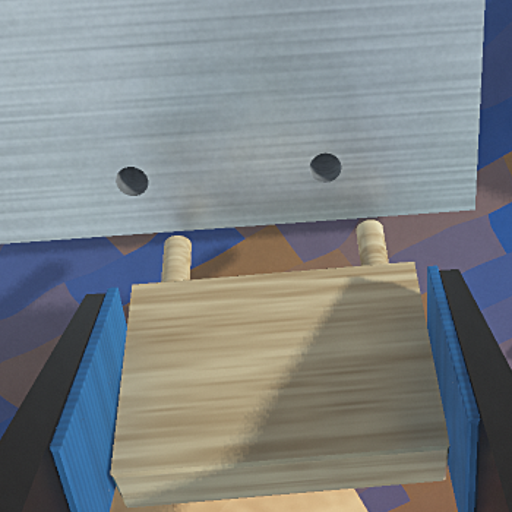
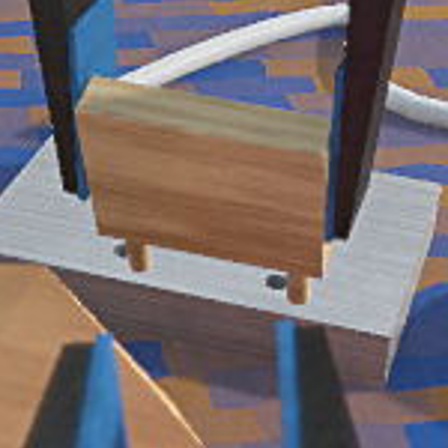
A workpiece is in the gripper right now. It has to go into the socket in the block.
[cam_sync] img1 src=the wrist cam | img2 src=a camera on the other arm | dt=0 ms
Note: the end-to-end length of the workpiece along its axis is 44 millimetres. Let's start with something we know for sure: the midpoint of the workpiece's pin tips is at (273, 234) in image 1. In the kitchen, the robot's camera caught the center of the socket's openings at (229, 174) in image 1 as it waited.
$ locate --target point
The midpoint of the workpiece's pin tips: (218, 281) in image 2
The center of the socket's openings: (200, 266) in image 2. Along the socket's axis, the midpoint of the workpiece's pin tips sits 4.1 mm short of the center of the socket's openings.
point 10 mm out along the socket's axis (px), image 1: (226, 202)
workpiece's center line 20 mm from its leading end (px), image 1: (277, 332)
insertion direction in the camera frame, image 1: [-0.06, -0.52, 0.85]
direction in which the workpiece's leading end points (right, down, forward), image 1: [-0.07, -0.74, 0.67]
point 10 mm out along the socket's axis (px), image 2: (202, 223)
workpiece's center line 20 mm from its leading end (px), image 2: (213, 210)
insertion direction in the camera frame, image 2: [-0.06, 0.79, 0.62]
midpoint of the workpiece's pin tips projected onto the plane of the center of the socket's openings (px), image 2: (218, 299)
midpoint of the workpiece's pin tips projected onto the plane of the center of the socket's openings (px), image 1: (273, 222)
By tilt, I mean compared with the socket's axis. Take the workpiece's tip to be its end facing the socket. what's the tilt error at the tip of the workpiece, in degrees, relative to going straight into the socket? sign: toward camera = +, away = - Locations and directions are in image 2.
-15.8°
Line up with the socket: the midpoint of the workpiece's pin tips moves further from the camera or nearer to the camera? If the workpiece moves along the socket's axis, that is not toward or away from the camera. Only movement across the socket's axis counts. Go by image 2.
further
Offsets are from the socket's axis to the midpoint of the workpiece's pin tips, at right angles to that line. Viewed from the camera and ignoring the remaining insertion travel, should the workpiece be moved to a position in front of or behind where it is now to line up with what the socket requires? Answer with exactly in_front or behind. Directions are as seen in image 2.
behind
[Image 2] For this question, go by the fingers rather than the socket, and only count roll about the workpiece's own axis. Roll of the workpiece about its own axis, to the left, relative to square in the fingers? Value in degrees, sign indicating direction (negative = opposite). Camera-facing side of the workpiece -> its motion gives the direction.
0.4
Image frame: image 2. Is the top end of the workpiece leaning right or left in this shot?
Left.
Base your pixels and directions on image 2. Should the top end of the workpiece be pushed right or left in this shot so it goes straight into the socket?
Right.
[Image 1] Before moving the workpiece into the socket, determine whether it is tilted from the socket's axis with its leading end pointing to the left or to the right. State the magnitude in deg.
2.4° left
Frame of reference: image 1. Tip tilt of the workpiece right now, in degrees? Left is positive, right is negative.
+2.4°
